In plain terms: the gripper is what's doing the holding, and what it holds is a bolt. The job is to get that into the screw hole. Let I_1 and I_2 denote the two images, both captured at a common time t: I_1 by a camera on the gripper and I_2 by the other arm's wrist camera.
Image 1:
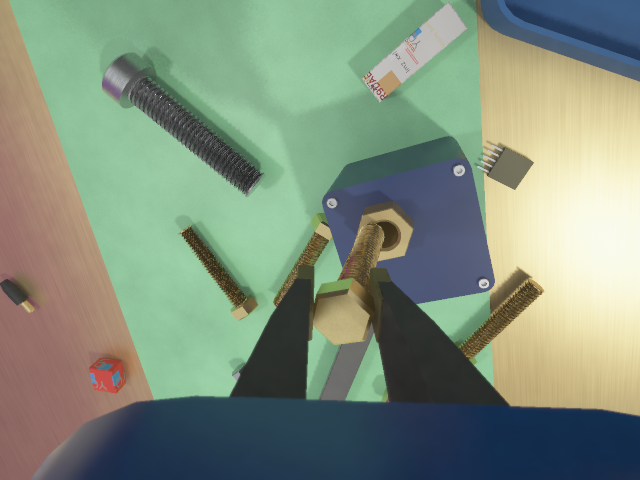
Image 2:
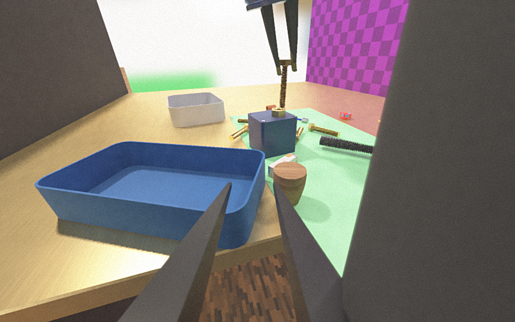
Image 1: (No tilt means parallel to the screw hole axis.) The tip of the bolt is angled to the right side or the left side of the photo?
It is angled to the right side.
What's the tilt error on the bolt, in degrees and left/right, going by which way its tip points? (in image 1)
2° right
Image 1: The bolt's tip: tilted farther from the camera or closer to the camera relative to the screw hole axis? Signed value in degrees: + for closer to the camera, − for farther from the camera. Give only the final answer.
1
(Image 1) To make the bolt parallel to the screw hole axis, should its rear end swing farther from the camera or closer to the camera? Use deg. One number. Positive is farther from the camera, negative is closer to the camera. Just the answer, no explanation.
-1
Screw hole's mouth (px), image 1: [383, 235]
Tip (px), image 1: [372, 234]
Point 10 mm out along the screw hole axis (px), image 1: [382, 243]
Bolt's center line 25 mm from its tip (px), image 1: [364, 255]
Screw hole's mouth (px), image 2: [278, 108]
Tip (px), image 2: [281, 107]
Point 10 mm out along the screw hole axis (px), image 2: [278, 103]
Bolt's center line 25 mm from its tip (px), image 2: [282, 92]
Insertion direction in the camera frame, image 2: [0.03, 0.87, 0.48]
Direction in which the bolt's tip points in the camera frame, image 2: [-0.01, 0.88, 0.48]
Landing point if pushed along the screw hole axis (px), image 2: [281, 108]
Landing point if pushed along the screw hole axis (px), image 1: [372, 233]
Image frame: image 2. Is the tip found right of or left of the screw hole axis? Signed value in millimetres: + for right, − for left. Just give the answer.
5.3
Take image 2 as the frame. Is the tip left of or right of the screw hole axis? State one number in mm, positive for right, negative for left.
5.3
